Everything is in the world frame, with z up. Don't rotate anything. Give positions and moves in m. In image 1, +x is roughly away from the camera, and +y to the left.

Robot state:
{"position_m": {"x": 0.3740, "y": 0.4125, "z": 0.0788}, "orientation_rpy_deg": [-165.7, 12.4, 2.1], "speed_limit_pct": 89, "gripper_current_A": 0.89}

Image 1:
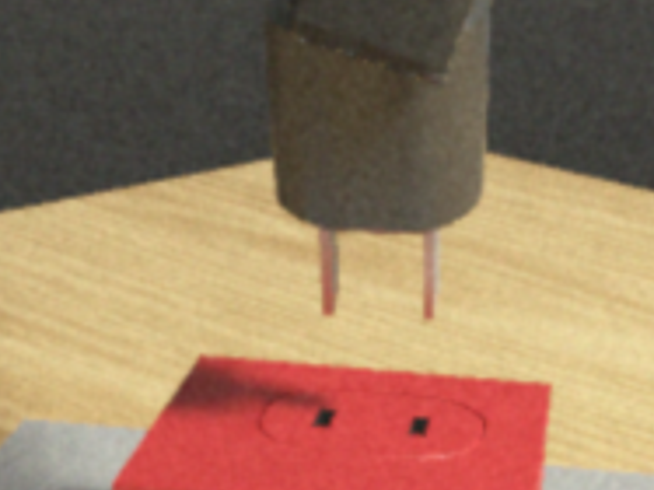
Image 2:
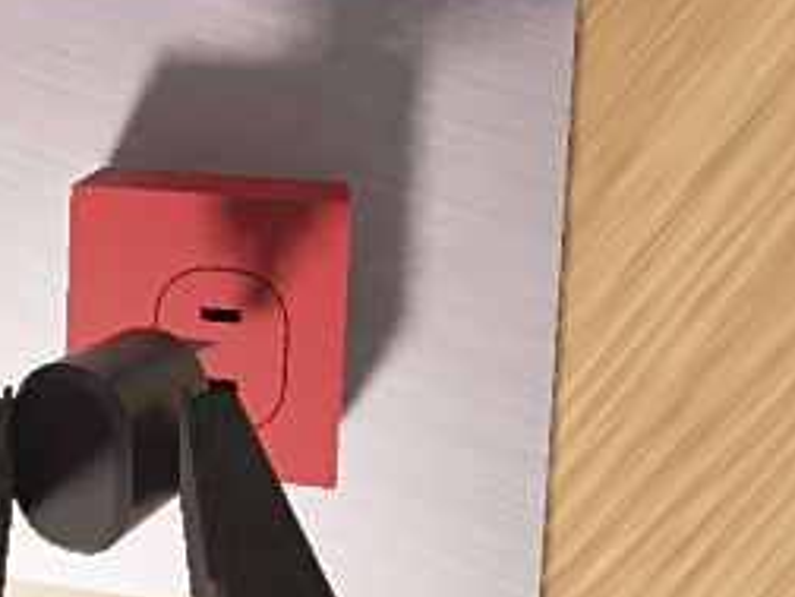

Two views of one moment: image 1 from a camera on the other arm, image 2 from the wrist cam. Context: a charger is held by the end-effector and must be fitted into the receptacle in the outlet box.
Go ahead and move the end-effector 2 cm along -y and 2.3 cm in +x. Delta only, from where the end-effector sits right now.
{"x": 0.0230, "y": -0.0200, "z": 0.0000}
